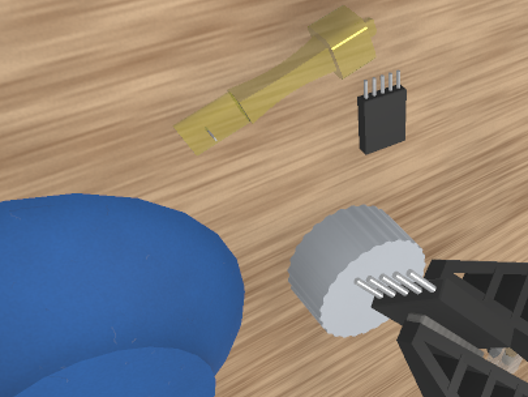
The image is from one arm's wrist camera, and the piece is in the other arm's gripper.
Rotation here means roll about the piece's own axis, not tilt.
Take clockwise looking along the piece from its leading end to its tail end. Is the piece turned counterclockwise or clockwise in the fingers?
counterclockwise
